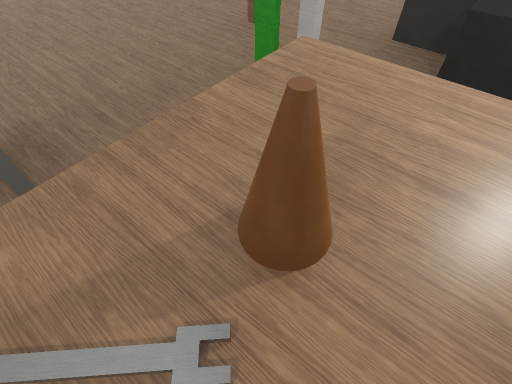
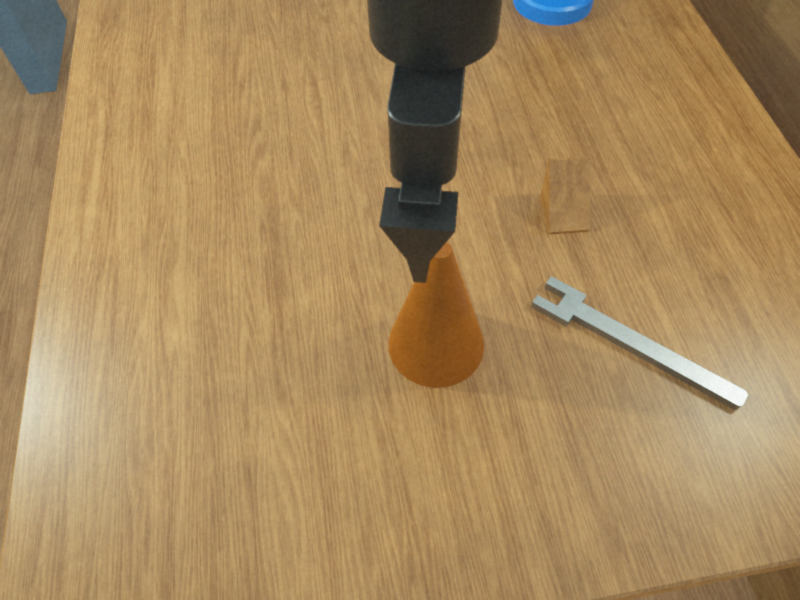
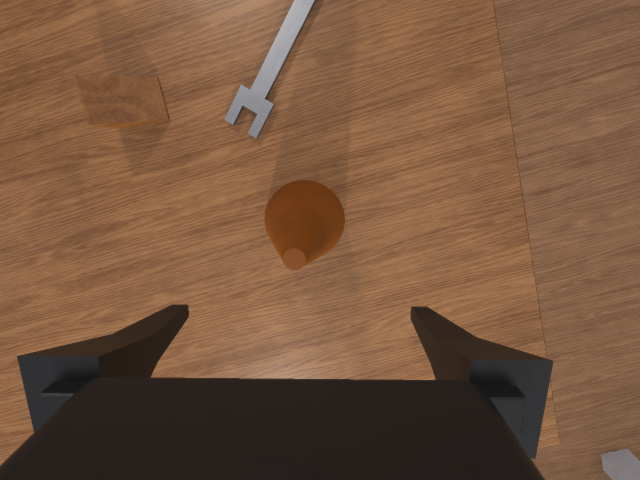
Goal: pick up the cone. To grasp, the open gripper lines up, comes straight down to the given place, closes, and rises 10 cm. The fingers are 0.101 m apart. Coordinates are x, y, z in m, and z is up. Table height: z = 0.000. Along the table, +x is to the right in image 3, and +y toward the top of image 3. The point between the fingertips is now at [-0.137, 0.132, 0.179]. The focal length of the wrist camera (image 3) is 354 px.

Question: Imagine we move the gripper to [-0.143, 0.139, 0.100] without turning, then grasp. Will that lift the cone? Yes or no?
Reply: Yes

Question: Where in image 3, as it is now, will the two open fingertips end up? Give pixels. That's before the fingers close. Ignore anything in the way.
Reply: [221, 250] and [373, 251]

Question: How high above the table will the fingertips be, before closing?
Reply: 0.100 m
